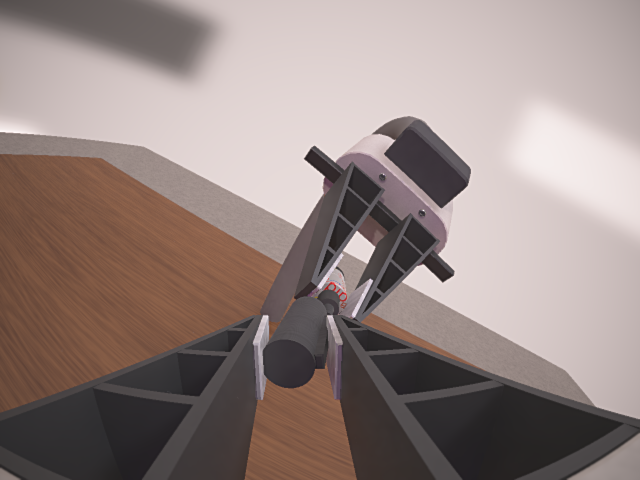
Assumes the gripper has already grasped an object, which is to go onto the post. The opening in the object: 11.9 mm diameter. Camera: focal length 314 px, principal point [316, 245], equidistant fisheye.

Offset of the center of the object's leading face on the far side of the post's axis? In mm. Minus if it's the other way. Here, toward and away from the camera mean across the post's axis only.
-0.5
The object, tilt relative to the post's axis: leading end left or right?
Right
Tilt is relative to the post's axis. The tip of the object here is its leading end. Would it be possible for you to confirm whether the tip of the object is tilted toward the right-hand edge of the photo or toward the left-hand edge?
It is tilted toward the right-hand edge.
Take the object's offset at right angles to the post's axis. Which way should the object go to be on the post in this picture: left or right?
right
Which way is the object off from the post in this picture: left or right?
left
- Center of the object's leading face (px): [308, 314]
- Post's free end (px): [327, 316]
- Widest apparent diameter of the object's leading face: 38 px
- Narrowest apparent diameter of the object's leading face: 35 px
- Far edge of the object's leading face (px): [305, 331]
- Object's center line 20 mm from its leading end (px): [300, 333]
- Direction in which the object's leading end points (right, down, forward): [0.10, -0.11, 0.99]
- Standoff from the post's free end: 3.0 mm
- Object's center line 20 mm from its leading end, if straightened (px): [303, 333]
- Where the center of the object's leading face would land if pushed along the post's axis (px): [308, 312]
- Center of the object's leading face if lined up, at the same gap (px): [327, 318]
